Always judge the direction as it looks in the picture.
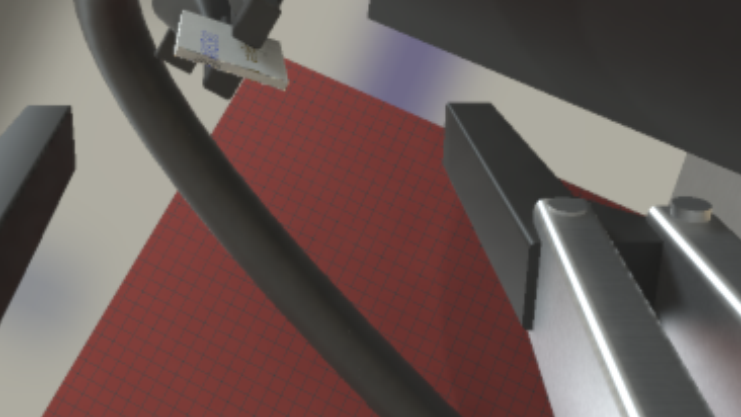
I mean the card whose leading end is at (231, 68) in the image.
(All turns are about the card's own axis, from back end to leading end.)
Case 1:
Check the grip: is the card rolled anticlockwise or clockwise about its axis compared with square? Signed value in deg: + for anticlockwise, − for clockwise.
10
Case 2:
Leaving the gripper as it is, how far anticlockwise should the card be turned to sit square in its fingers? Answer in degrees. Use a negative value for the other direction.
-10
